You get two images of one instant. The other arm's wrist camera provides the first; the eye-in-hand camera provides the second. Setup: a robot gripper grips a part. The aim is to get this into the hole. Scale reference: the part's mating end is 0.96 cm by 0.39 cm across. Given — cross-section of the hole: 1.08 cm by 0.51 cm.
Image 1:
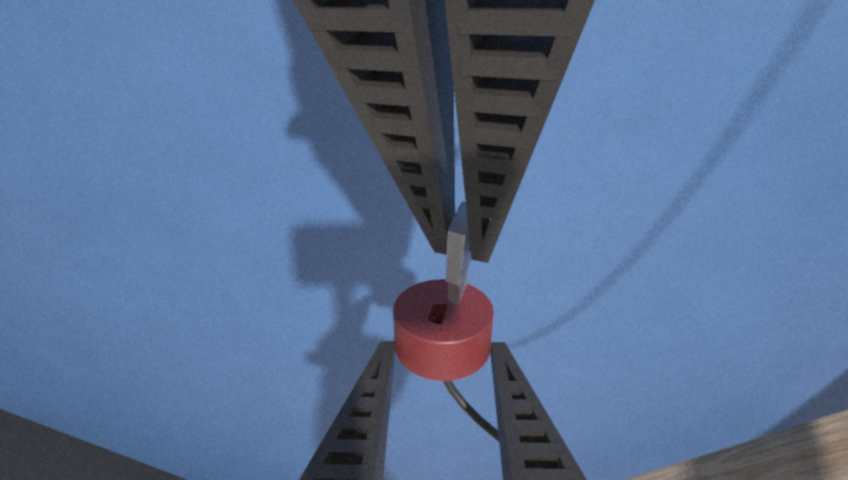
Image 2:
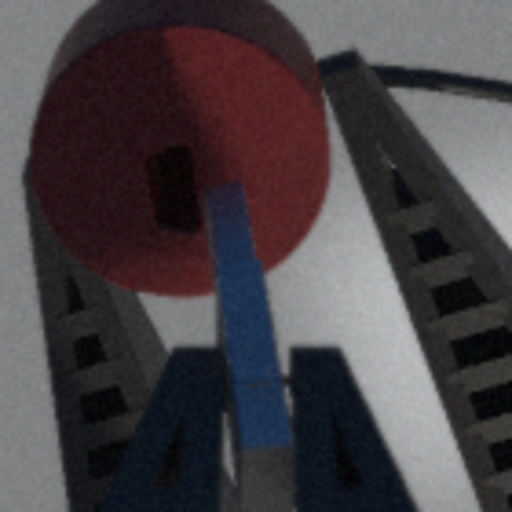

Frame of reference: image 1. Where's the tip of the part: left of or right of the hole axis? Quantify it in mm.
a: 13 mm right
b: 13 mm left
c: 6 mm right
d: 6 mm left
c
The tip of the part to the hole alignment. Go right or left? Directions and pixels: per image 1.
left
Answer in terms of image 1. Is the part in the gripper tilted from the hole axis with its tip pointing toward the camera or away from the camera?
away
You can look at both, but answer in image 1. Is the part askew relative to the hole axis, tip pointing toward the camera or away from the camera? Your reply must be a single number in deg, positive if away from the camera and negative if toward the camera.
19
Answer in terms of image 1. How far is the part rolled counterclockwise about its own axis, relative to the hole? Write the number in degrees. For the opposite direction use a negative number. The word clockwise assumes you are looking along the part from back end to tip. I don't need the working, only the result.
-6
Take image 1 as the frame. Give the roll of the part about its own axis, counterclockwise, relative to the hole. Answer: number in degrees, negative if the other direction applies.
-6
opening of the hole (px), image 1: [437, 312]
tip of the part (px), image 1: [457, 292]
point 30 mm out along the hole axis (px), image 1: [438, 231]
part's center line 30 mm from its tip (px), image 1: [462, 227]
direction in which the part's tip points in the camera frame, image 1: [0.01, 0.66, 0.75]
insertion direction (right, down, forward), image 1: [0.01, 0.87, 0.50]
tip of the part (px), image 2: [225, 212]
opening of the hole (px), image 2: [173, 191]
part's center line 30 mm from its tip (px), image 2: [262, 453]
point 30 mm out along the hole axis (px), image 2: [159, 338]
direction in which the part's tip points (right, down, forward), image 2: [-0.10, -0.57, 0.82]
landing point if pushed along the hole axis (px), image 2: [226, 176]
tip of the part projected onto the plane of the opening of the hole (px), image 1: [456, 313]
